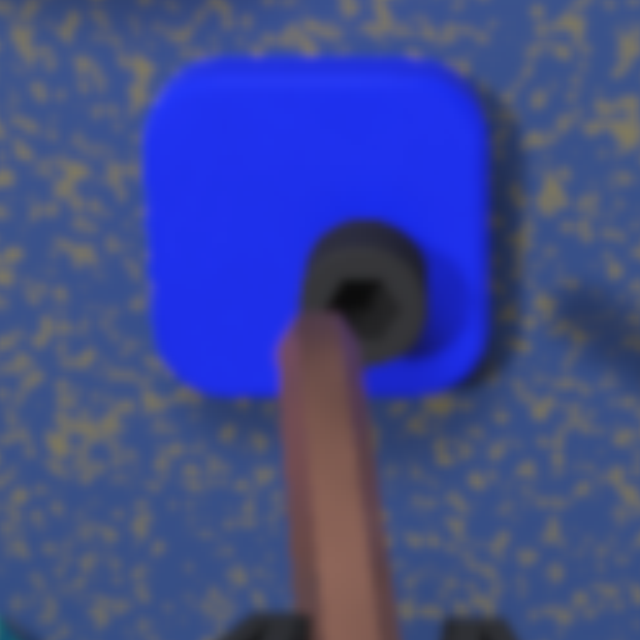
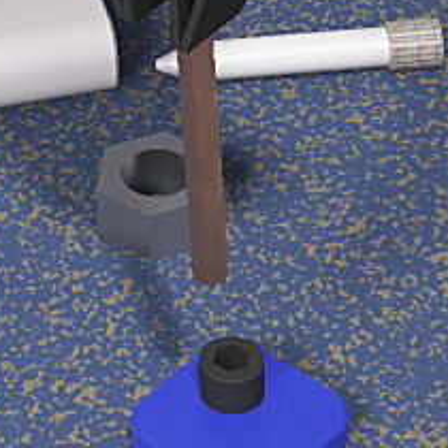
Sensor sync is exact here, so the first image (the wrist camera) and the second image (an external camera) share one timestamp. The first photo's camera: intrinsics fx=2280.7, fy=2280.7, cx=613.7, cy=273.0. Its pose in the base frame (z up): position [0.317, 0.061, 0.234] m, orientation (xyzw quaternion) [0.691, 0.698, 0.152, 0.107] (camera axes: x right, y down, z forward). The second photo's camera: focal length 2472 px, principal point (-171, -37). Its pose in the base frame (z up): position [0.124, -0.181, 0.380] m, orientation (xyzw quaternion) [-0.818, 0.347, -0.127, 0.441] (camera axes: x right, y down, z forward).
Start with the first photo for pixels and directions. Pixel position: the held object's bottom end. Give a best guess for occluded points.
(317, 342)
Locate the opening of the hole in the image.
(362, 309)
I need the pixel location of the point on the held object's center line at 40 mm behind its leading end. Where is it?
(343, 586)
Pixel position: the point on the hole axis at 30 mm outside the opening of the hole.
(348, 436)
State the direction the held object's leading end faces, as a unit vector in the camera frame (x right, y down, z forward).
[-0.16, -0.41, 0.90]
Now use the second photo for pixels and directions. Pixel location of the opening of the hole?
(231, 358)
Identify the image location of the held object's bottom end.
(210, 277)
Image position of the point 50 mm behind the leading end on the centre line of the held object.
(195, 56)
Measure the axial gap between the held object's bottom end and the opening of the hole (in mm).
30.2 mm
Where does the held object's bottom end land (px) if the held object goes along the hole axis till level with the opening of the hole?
(212, 388)
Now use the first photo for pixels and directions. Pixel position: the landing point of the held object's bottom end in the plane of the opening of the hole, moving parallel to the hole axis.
(335, 225)
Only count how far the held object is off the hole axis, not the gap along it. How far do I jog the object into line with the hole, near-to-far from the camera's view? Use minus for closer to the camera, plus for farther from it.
+8.7 mm
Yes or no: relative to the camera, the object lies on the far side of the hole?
No
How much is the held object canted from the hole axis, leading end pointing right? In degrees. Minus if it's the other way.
-6
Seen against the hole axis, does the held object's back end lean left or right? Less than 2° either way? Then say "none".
right
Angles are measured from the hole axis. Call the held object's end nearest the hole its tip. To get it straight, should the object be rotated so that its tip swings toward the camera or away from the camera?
Away from the camera
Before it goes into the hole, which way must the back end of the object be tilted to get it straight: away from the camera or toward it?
The back end must be tilted 2° toward the camera.
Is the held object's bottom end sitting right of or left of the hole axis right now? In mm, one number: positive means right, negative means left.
-3.8
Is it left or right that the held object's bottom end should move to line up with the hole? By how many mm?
right, 3.8 mm
